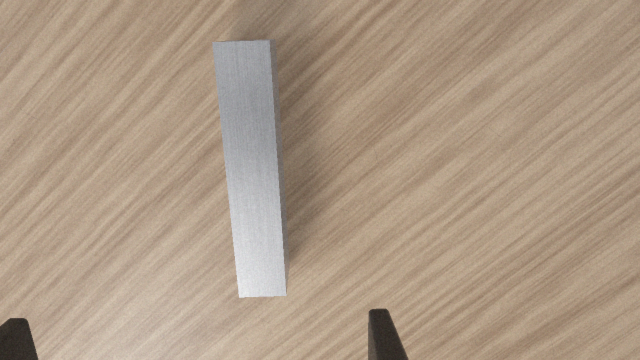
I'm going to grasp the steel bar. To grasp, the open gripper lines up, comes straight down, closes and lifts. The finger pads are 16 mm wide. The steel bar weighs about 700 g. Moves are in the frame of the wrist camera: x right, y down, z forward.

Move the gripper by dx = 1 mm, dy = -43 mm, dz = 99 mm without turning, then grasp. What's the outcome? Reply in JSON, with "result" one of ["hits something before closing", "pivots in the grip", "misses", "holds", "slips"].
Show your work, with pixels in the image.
Open fingertips: [169, 177] and [346, 172]
Their height above the table: 25 mm
Way in: clear.
The fingers overlap it by 6 mm from their tips.
Width at the pads: 24 mm
Once gripped, the pads press on it head-on.
Weight: about 700 g
Center of mass: [256, 171], 1 mm horizontally from the middle of where it's gripped
The pads can hold that.
Answer: {"result": "holds"}
